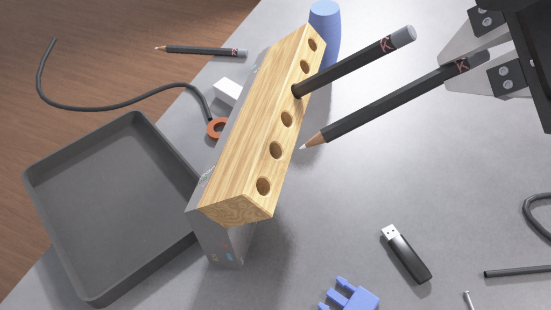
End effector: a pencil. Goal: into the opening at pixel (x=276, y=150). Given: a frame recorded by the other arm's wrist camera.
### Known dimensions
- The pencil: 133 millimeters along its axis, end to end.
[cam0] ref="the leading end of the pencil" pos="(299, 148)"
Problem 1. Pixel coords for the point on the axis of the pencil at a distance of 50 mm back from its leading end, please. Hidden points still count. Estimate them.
(365, 114)

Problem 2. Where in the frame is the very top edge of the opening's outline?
(273, 142)

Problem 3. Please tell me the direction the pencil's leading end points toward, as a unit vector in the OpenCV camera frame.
[-0.87, 0.45, 0.18]

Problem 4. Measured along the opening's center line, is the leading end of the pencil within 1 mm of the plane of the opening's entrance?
no

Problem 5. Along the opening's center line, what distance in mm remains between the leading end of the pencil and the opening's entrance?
8.7 mm

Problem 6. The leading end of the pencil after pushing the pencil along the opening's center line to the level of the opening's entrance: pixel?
(290, 152)

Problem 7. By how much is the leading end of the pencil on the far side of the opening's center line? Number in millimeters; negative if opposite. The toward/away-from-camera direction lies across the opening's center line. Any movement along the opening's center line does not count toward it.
13.5

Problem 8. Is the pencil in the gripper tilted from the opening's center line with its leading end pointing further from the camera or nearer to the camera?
nearer

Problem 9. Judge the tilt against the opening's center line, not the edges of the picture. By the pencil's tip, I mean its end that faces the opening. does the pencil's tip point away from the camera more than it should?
no

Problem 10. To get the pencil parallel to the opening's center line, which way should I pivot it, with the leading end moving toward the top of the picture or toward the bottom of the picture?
up

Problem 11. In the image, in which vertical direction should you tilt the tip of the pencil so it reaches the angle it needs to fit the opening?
Up
